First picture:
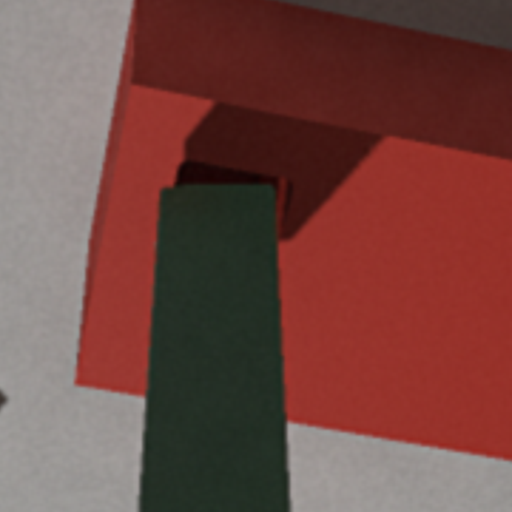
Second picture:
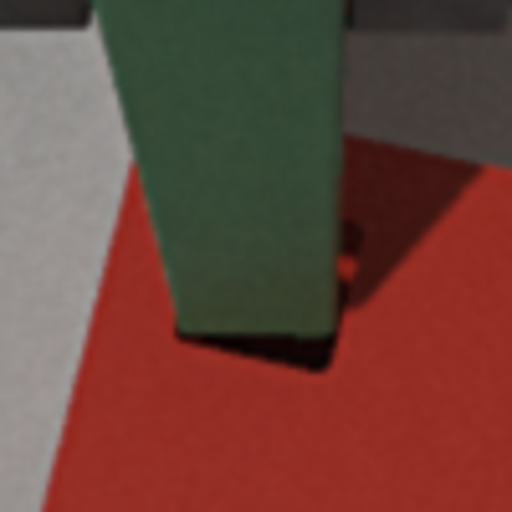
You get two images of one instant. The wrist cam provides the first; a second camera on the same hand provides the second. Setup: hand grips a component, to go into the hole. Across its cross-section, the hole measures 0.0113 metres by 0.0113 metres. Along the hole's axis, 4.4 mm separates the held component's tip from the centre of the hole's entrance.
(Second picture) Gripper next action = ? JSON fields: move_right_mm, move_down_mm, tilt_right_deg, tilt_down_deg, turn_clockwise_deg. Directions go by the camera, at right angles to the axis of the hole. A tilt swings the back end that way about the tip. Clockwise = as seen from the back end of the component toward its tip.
{"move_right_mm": 0.8, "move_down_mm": 0.7, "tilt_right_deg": 2, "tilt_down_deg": -4, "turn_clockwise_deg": 13}
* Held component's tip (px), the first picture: (217, 237)
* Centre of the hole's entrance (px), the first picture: (225, 223)
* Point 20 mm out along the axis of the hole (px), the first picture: (230, 322)
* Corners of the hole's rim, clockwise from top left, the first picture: (179, 157), (295, 180), (268, 285), (156, 264)
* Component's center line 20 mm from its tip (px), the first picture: (217, 353)
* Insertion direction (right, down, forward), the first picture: [-0.02, -0.59, 0.81]
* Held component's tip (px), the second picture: (257, 255)
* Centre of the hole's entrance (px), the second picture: (268, 281)
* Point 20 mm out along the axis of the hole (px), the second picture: (270, 200)
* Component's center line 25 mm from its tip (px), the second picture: (248, 170)
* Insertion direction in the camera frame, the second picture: [0.04, 0.23, 0.97]
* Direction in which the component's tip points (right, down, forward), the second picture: [0.07, 0.17, 0.98]
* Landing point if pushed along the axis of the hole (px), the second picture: (257, 272)
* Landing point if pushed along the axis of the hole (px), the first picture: (217, 217)
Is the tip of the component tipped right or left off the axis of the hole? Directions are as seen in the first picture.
Right
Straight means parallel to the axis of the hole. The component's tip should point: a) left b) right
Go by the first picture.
a
